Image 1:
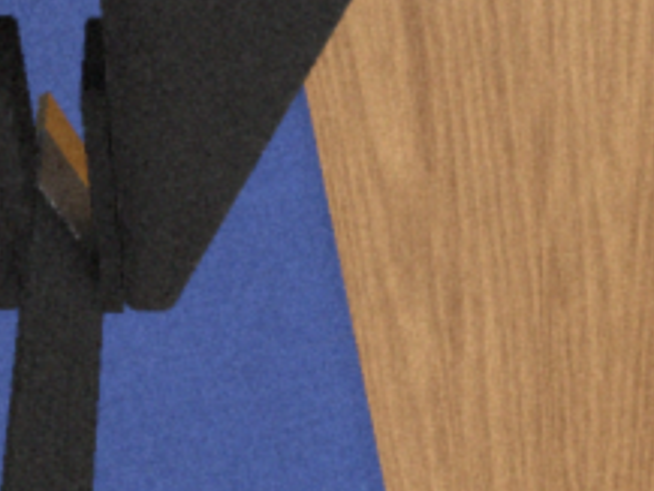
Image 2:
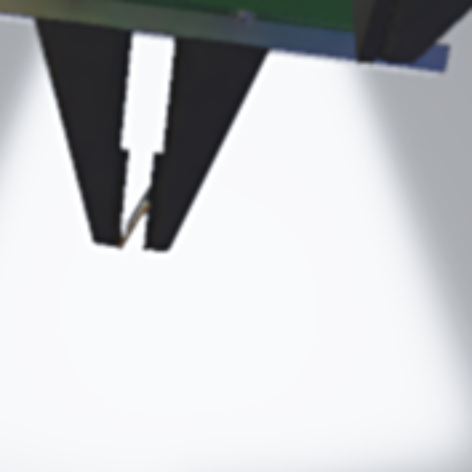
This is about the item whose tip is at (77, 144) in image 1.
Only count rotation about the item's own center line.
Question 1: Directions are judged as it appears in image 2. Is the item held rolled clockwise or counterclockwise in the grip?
Clockwise
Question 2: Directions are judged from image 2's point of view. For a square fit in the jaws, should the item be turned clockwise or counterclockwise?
Counterclockwise
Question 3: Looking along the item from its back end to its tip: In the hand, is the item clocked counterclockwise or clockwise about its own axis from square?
Counterclockwise
